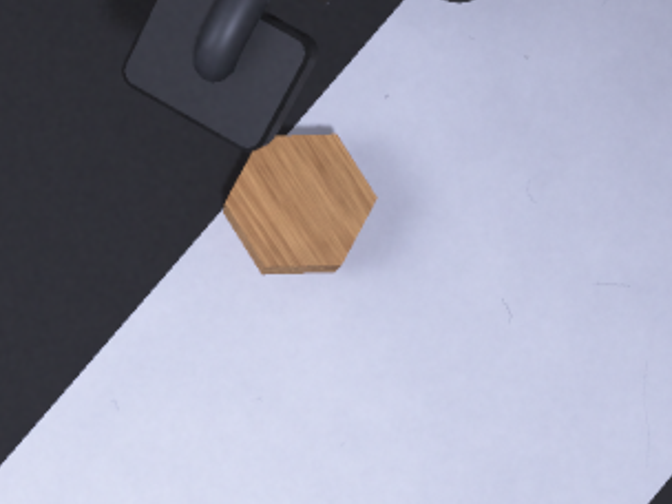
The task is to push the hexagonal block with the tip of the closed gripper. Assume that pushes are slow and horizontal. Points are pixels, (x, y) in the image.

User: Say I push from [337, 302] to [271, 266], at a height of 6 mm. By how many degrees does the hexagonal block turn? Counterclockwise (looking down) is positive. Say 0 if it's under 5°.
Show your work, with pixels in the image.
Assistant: In the image, it goes mostly left.
The center of mass is at [298, 205].
The push's line passes below the center of mass.
Pushing left, below the center of mass, turns it clockwise.
Answer: -22
